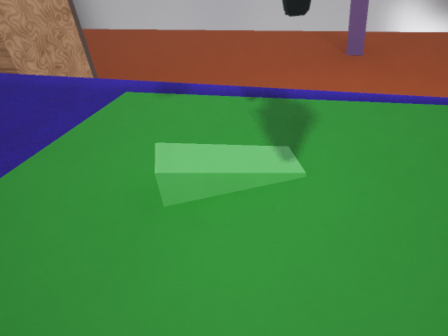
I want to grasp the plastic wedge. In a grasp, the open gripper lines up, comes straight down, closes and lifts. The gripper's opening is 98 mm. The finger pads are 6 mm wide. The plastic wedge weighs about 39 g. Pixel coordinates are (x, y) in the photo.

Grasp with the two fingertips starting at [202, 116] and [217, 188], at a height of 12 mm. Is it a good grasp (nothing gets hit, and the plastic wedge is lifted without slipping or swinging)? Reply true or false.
true
